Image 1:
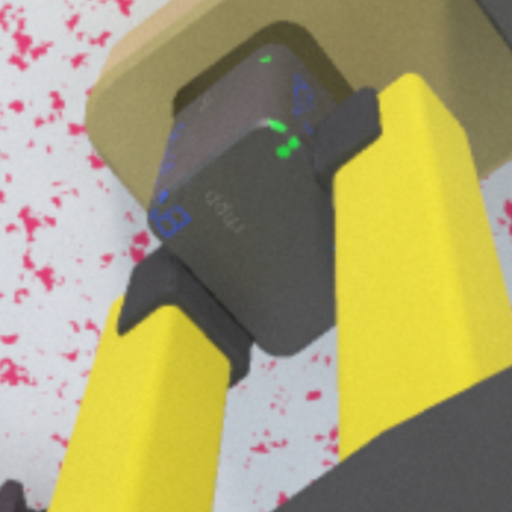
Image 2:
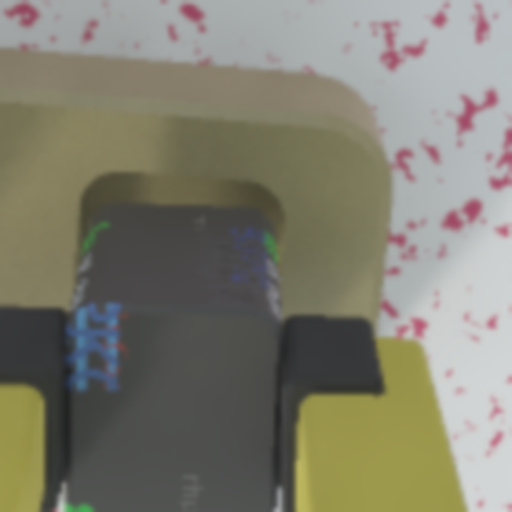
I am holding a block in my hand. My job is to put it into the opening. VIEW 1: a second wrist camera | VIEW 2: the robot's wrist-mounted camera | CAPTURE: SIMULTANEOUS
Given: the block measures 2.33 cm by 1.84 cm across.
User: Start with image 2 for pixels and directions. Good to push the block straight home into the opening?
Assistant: No. Twist the block 3° clockwise, as seen from its back end. Then guide it straight in.

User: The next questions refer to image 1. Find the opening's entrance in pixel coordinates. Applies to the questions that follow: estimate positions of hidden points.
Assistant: x=286, y=135

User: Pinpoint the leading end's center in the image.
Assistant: x=281, y=149

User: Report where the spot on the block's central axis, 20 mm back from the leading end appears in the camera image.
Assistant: x=276, y=207

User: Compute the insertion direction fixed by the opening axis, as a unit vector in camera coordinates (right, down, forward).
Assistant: [-0.03, -0.39, 0.92]

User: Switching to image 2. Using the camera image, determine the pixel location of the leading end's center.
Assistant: x=180, y=315

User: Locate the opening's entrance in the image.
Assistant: x=176, y=297

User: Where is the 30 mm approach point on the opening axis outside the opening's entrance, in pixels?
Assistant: x=168, y=409

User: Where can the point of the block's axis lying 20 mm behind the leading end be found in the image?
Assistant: x=175, y=389

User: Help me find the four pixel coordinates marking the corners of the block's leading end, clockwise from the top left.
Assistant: x=94, y=205, x=270, y=211, x=262, y=420, x=93, y=415

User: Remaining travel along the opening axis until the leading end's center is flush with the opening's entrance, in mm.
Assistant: 4.8 mm

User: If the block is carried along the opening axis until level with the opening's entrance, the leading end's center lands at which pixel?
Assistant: x=181, y=299

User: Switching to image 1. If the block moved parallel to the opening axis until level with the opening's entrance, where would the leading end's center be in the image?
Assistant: x=282, y=137
